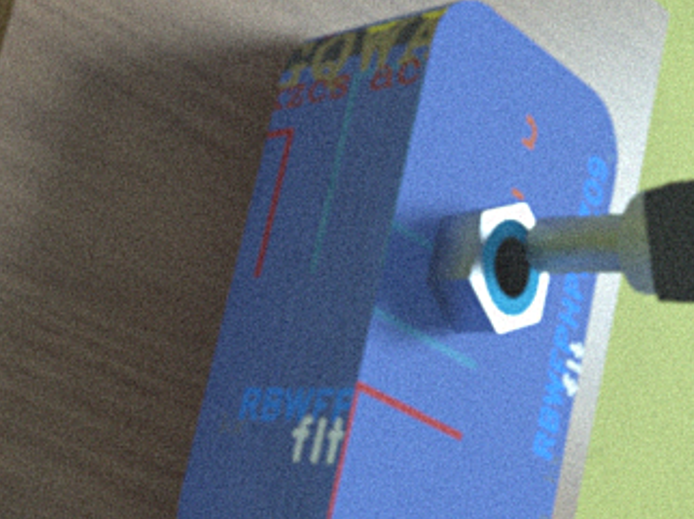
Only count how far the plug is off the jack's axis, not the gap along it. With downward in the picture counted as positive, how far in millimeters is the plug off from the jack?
-1.9 mm
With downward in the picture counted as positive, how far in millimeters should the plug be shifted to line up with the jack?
+1.9 mm
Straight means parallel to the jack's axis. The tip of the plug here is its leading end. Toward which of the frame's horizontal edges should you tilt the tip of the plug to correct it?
Toward the bottom edge
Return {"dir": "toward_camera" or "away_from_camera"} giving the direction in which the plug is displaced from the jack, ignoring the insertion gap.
{"dir": "away_from_camera"}
